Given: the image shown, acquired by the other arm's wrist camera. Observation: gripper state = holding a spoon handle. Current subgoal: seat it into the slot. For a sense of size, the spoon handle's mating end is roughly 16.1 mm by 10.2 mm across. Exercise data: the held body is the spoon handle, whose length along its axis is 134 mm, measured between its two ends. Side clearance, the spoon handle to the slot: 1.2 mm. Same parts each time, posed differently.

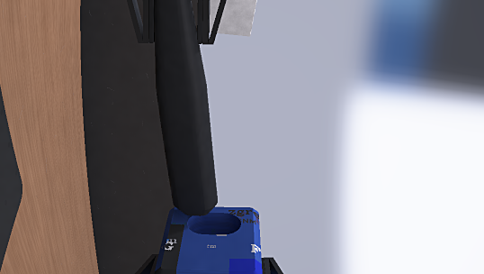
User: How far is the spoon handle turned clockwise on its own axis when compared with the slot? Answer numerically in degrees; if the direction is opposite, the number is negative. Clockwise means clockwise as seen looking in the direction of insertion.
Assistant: +8
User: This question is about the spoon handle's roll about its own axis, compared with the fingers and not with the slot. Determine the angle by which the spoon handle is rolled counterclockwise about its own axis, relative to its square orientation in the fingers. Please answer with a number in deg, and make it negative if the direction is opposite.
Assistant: -8
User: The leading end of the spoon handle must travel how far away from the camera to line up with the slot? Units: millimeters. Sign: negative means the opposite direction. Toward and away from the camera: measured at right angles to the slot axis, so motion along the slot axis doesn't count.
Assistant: -7.1
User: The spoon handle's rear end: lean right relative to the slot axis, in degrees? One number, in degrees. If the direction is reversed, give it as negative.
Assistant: -4
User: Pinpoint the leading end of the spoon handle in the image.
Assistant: (196, 210)
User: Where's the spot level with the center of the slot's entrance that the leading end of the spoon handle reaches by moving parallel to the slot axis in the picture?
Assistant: (196, 212)

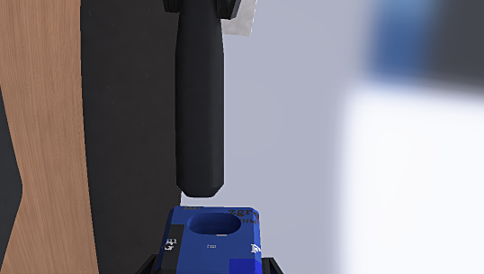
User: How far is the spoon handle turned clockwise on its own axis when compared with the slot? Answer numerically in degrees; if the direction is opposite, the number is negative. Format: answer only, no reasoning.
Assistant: 0
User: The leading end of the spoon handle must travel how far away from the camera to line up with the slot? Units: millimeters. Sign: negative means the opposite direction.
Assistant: -3.3
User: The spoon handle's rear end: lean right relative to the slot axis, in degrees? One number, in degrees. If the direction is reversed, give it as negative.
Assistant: +1
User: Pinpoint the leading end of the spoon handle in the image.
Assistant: (200, 195)
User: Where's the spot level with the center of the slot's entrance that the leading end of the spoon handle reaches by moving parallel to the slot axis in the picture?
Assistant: (201, 218)

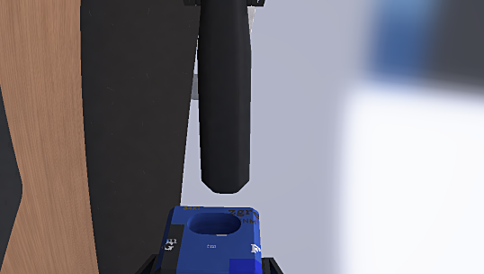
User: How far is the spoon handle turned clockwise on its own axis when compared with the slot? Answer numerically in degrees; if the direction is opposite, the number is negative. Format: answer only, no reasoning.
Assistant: +1
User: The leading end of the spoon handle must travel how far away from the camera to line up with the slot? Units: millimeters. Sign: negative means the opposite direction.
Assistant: -3.5
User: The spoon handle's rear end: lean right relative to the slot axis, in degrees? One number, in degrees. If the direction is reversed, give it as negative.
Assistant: -1
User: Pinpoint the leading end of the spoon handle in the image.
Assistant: (225, 188)
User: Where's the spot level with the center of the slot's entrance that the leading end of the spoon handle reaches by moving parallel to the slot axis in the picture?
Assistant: (225, 217)

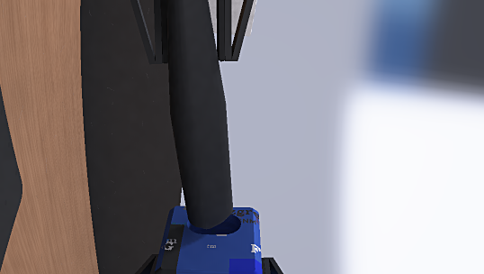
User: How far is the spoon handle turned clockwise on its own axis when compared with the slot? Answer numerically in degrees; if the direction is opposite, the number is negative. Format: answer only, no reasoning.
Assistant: -34
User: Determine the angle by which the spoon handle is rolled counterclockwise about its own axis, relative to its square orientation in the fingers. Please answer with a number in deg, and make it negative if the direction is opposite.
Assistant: +25
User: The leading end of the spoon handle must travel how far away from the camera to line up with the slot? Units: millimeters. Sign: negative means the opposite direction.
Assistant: -0.4
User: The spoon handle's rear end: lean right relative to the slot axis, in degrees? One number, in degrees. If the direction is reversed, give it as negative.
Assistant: -4
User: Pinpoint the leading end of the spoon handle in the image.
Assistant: (211, 220)
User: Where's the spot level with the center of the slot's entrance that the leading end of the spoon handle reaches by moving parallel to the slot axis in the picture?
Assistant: (211, 222)

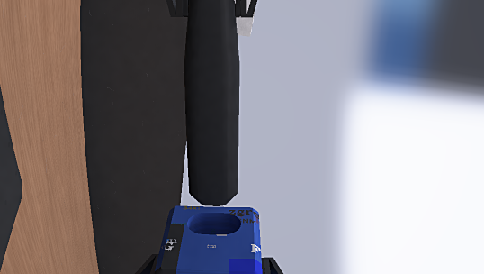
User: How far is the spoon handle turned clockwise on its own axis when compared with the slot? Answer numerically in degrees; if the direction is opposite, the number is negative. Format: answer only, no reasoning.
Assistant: 0
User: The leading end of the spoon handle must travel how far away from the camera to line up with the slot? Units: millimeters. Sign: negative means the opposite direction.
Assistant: 0.0
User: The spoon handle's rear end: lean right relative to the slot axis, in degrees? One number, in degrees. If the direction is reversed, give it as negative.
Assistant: 0
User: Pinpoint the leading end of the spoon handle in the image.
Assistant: (213, 200)
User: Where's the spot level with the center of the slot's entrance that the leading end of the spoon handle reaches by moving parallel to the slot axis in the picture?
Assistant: (214, 223)

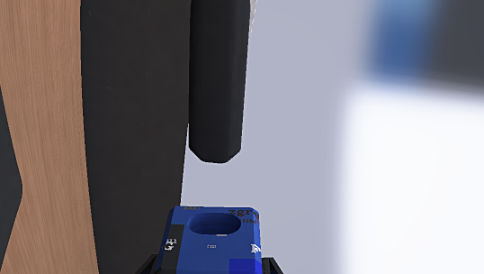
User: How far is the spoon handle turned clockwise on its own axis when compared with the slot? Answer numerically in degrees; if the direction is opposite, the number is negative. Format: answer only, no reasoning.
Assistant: +5
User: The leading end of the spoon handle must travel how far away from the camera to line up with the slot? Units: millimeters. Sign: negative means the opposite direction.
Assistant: +1.7
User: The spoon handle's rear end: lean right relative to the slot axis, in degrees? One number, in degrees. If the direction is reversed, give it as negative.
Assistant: +2
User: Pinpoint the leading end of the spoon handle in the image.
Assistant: (214, 157)
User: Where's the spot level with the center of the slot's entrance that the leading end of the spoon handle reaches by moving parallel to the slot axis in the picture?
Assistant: (215, 226)

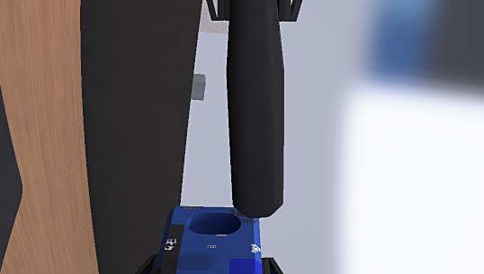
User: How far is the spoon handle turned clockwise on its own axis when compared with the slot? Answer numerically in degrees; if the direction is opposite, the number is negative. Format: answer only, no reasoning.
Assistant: -4
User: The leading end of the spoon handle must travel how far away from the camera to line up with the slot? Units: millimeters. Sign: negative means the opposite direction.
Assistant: +6.4
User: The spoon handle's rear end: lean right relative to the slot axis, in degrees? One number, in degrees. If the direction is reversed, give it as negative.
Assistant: -3
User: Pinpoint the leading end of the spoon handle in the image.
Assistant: (258, 212)
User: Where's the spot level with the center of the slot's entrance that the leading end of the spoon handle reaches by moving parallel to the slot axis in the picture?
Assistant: (257, 235)

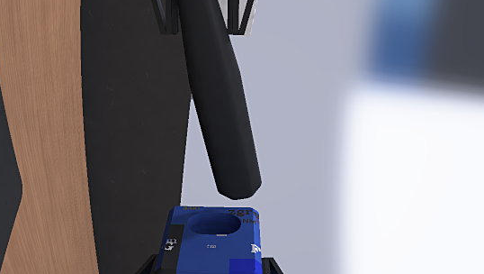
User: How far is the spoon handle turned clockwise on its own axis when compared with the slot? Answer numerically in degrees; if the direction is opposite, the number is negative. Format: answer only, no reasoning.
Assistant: 0
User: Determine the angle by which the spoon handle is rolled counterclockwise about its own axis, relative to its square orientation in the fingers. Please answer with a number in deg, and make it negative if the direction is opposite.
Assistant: +1
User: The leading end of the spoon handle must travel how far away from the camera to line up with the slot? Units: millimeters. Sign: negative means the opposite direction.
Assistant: -11.3
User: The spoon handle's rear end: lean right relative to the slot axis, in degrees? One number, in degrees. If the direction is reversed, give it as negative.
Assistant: -11
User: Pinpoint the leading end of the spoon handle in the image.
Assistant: (241, 193)
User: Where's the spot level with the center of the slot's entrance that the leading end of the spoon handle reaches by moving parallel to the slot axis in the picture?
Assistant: (241, 204)
